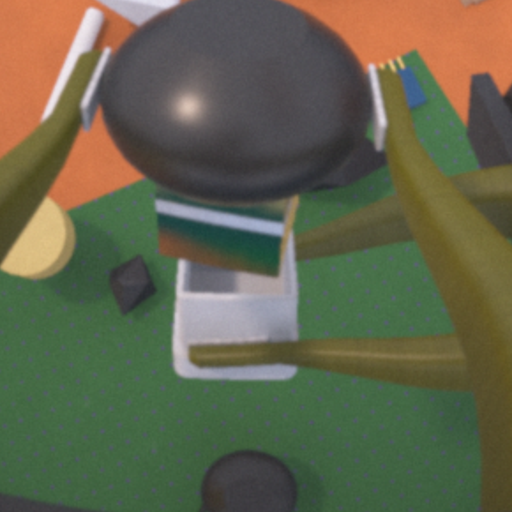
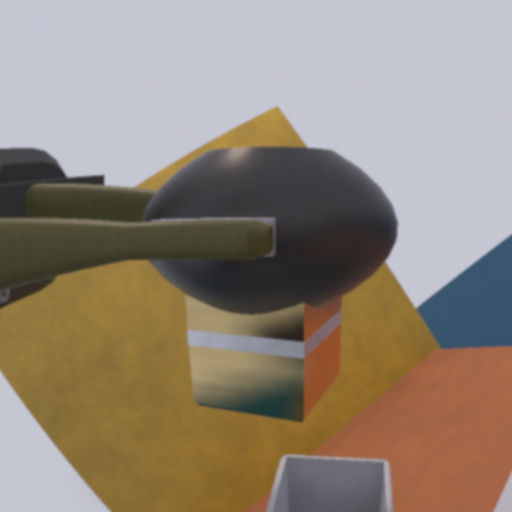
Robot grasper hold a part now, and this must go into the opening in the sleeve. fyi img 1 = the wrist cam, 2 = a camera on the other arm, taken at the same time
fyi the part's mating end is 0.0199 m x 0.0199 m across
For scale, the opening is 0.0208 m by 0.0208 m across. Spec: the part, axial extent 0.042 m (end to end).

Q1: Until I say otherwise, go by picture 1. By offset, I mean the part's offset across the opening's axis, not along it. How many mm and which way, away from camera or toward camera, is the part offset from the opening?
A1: 11.6 mm toward the camera.
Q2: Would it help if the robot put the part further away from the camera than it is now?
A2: Yes
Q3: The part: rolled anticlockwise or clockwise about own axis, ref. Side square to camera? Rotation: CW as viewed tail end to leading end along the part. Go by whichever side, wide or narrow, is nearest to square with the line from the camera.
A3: Clockwise
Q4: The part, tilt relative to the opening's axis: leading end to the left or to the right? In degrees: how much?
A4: 0°
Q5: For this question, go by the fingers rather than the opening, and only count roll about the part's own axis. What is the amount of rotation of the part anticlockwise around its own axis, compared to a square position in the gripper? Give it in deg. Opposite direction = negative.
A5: -10
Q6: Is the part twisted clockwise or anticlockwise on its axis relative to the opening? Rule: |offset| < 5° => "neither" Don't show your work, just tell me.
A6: Clockwise
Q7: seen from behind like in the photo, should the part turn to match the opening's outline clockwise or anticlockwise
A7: anticlockwise
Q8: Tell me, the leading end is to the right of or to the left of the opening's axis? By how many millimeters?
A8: 1.0 mm left
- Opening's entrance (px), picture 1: (237, 255)
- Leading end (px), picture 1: (232, 229)
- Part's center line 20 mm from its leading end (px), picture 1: (234, 141)
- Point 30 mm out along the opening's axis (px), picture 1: (240, 142)
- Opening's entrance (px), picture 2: (332, 487)
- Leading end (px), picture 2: (270, 391)
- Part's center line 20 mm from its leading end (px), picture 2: (268, 280)
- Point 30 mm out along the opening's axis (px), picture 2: (336, 339)
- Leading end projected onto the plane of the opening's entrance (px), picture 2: (274, 480)
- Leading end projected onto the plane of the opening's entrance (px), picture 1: (231, 298)
